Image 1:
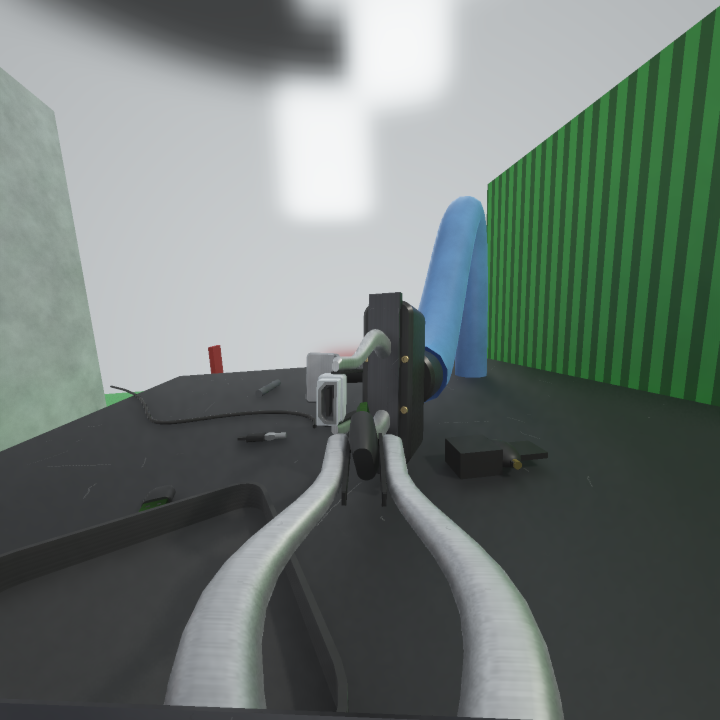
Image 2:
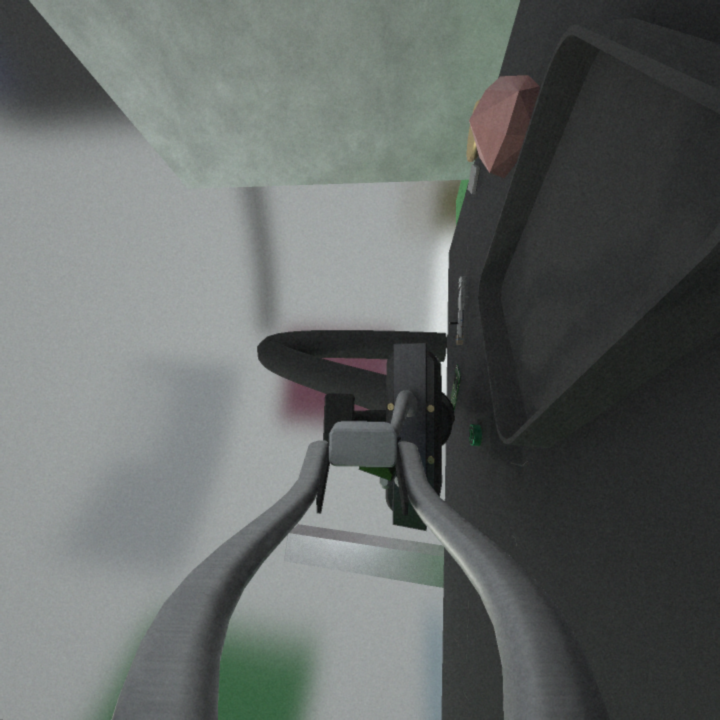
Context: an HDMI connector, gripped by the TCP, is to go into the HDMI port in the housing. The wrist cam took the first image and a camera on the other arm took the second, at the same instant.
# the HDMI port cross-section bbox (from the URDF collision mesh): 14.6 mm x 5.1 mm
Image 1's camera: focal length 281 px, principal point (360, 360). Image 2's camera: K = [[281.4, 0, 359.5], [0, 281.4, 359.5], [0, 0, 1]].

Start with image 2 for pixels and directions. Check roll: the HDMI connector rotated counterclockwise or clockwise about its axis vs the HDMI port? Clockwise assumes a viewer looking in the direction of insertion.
Counterclockwise
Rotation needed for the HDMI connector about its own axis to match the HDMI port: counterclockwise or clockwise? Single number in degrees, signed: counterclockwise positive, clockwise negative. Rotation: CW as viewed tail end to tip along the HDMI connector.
-12
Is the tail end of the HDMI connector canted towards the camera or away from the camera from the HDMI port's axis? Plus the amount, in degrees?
Hard to tell from this view: probably between 8° towards and 20° away. A closer look or another angle would help.
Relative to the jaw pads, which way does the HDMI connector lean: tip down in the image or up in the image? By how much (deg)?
Hard to tell from this view: probably between 21° up and 7° down. I'd look again from closer, or from another side.
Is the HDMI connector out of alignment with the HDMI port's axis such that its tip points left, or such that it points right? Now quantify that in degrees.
Can't tell exactly from this view: somewhere between 25° left and 3° right. A closer look or another angle would help.
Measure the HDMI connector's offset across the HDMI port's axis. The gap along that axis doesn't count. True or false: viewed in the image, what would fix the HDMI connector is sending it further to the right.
False
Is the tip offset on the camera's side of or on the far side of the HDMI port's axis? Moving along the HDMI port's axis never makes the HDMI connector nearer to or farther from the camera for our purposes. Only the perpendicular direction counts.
Far side
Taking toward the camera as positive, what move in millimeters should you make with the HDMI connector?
15.6 mm
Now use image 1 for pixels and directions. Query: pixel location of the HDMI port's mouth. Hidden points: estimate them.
(327, 403)
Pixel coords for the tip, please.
(365, 417)
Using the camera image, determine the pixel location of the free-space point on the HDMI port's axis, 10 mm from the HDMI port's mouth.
(323, 407)
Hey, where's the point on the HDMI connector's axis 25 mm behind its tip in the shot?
(364, 461)
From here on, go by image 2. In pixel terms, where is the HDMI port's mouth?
(363, 432)
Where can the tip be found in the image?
(375, 470)
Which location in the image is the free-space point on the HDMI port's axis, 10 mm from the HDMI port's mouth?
(363, 428)
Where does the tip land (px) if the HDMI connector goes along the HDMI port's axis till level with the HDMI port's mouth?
(375, 472)
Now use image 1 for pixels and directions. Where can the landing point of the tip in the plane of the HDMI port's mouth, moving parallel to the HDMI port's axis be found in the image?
(365, 416)
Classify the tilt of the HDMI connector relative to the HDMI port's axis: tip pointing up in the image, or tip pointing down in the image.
Up
